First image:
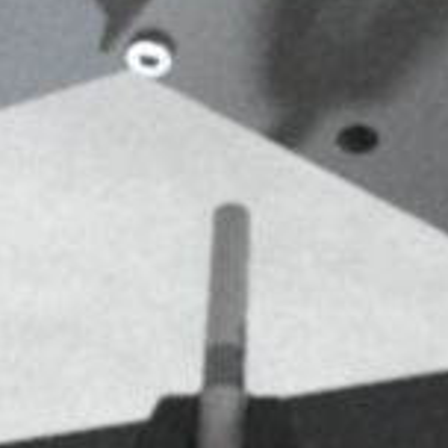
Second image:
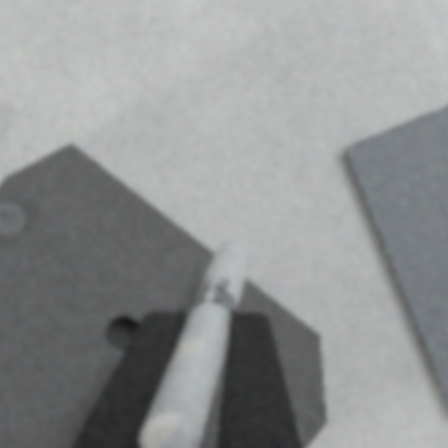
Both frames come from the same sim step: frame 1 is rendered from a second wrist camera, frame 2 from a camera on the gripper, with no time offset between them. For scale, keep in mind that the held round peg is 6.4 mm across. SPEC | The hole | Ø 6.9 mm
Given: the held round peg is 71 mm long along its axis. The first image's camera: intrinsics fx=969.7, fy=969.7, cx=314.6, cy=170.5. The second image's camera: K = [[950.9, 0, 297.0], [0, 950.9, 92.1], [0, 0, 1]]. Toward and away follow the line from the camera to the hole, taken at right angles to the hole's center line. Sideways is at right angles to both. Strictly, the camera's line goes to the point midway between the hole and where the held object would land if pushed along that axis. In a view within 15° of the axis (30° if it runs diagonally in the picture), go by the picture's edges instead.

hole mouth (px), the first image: (357, 139)
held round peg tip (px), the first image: (232, 211)
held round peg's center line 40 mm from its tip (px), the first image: (221, 427)
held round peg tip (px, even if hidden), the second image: (234, 253)
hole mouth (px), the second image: (124, 333)
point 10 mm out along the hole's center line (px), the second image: (113, 351)
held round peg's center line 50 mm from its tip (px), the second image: (196, 364)
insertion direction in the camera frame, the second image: [0.00, -0.07, 1.00]
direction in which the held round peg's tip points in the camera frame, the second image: [0.03, -0.12, 0.99]
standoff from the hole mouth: 2 mm
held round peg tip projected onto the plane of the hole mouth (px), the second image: (234, 250)
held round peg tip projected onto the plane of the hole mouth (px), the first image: (233, 201)

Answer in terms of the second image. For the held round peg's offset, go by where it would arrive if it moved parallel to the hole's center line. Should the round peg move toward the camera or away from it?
away

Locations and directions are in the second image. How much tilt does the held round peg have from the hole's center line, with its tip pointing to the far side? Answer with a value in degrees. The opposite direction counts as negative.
-4

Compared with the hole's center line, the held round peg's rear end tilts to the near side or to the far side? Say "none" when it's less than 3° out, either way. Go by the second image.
far side

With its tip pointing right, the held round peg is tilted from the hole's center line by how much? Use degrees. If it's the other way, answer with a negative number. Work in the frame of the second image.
1

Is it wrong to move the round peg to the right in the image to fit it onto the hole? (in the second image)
Yes

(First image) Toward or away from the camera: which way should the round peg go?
Toward the camera

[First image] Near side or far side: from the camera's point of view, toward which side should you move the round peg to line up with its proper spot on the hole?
Near side
